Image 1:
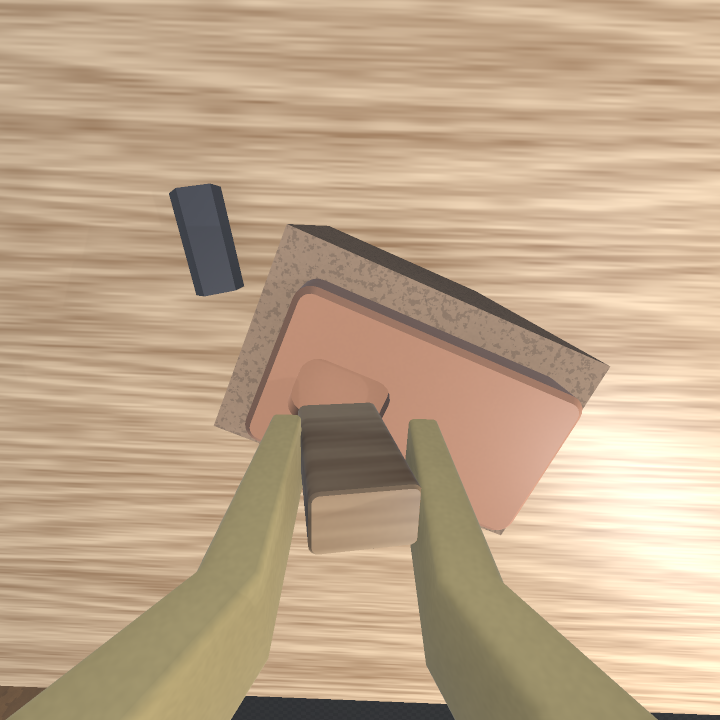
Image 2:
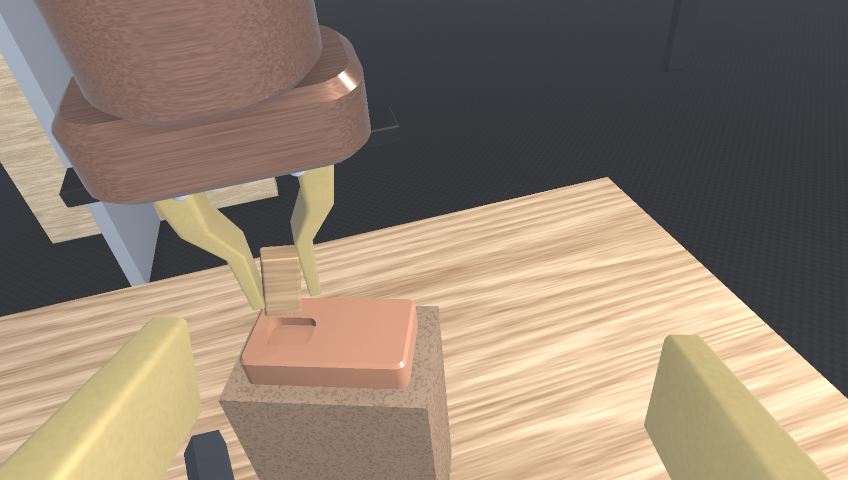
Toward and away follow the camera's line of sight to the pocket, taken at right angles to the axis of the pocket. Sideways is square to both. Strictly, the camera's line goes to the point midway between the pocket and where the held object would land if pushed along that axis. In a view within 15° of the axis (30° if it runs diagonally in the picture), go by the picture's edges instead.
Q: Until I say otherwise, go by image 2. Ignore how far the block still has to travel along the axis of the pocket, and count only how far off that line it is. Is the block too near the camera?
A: No

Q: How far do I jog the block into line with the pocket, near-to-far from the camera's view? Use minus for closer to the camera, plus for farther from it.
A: -0.8 mm

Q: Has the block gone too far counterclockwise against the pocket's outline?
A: Yes

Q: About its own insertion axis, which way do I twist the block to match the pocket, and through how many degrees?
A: Clockwise, through 21 degrees.

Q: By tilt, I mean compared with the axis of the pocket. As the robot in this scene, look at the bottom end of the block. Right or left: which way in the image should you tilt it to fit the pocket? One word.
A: right

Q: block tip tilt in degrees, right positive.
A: -11

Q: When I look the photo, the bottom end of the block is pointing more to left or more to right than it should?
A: left
